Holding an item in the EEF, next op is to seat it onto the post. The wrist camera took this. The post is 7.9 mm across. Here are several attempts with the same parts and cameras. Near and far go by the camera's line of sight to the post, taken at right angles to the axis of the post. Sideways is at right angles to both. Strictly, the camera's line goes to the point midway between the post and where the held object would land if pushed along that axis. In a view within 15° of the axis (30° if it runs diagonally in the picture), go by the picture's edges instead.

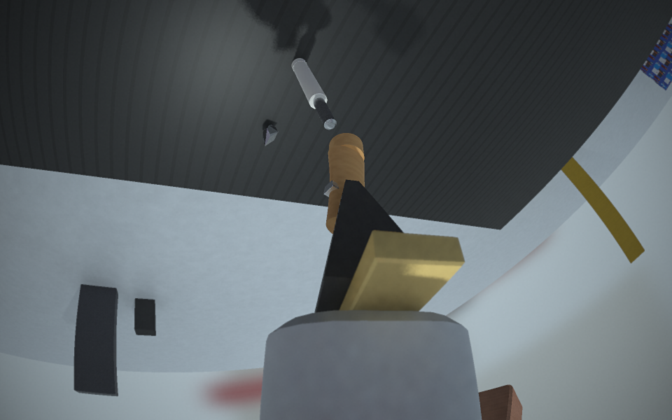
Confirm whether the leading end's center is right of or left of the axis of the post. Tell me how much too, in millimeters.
Right, 2.0 mm
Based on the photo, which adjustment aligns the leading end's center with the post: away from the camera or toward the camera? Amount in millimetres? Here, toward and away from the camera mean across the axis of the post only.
Toward, 1.4 mm
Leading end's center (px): (345, 146)
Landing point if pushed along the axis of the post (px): (334, 125)
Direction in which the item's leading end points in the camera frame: [0.00, -0.75, 0.66]
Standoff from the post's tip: 20.9 mm

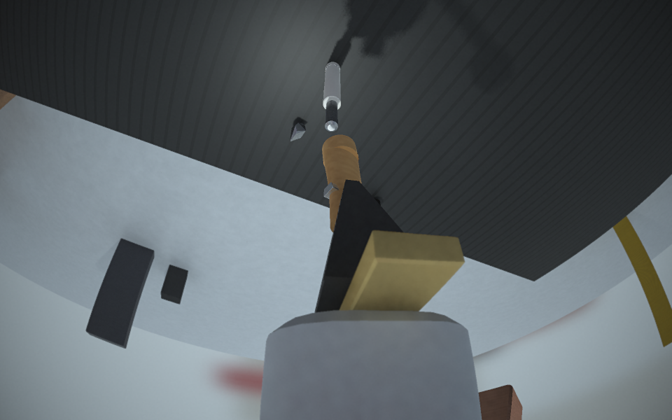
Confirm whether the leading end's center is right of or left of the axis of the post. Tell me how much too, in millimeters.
Right, 4.3 mm
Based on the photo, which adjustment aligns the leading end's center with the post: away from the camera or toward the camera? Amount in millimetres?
Toward, 0.7 mm
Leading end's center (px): (338, 148)
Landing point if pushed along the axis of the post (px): (338, 128)
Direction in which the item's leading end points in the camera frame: [-0.09, -0.74, 0.67]
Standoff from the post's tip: 20.1 mm

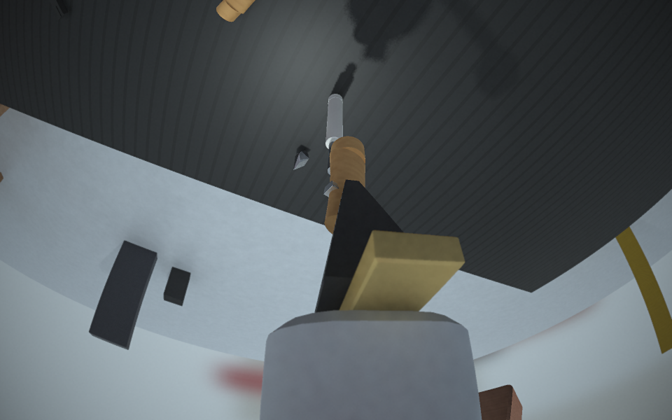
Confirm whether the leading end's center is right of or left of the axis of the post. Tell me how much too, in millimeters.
Right, 8.2 mm
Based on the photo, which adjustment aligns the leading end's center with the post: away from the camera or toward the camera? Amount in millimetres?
Away, 24.4 mm
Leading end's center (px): (347, 150)
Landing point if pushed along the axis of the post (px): (347, 140)
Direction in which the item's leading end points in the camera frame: [0.03, -0.72, 0.70]
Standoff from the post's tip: 9.0 mm

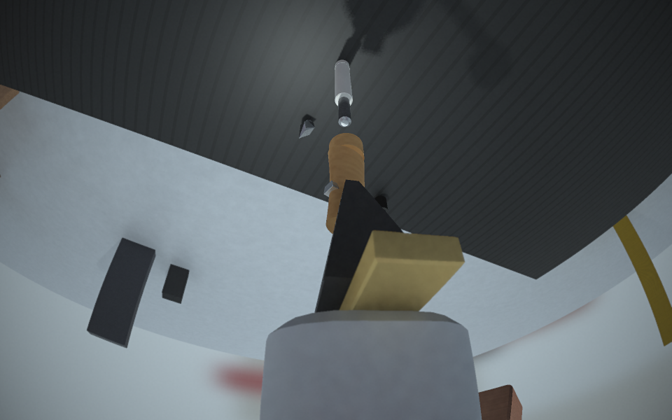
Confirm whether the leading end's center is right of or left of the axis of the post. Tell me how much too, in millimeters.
0.0 mm
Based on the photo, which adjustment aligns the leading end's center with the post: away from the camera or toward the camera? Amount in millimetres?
0.0 mm
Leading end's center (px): (345, 146)
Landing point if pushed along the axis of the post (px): (344, 123)
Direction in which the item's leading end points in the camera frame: [0.00, -0.75, 0.66]
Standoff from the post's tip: 24.5 mm

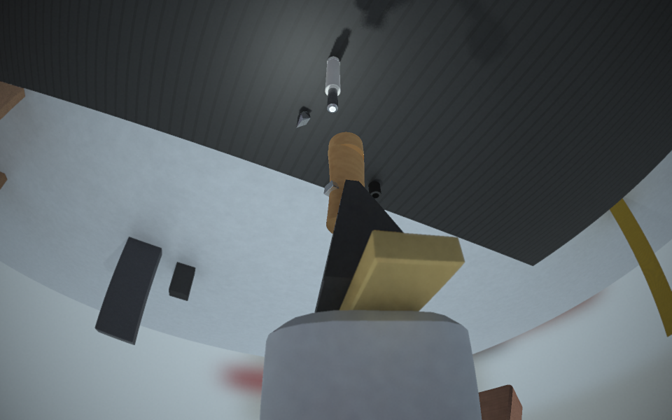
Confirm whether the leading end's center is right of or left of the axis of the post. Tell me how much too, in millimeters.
Right, 7.8 mm
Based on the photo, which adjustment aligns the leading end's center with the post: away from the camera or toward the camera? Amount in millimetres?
Away, 8.9 mm
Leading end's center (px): (345, 145)
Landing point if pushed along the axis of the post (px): (343, 98)
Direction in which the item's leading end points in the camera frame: [0.00, -0.76, 0.65]
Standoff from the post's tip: 56.9 mm

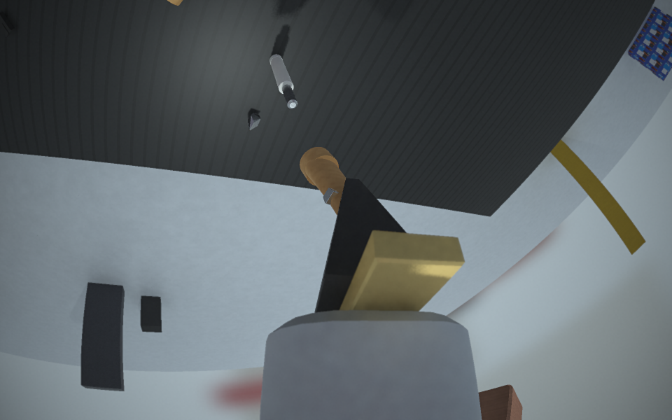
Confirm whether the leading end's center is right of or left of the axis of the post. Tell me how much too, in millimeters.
Right, 0.6 mm
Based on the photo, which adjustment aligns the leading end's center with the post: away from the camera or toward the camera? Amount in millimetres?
Away, 1.6 mm
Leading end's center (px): (315, 161)
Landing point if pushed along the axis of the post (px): (292, 103)
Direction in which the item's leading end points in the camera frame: [-0.42, -0.58, 0.70]
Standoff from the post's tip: 68.6 mm
